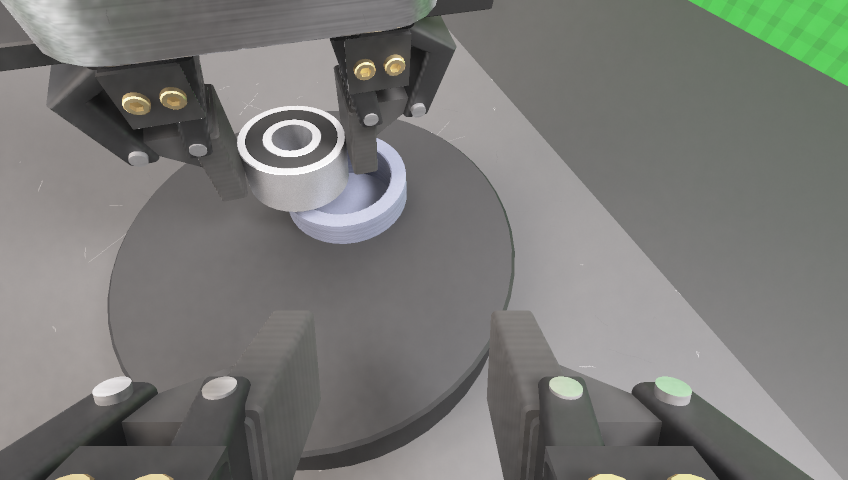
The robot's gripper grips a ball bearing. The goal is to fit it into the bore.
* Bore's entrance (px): [343, 175]
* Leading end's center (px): [300, 175]
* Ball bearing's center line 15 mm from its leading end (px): [293, 144]
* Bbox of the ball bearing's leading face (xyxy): [249, 143, 348, 211]
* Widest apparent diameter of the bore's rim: 95 px
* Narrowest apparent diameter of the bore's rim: 70 px
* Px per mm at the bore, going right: 2.6
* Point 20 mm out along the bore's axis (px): [335, 136]
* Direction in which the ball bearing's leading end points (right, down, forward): [-0.08, 0.61, 0.79]
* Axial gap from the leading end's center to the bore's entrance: 3.9 mm
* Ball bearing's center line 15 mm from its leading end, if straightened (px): [290, 145]
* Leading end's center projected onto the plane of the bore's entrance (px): [302, 182]
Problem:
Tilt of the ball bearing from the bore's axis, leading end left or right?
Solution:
Left
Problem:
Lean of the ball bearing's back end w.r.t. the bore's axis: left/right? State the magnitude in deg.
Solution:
Right, 5°
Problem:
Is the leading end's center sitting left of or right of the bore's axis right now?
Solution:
Left
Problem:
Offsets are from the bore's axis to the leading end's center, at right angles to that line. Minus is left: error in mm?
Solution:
-15.7 mm
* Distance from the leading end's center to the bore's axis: 15.8 mm
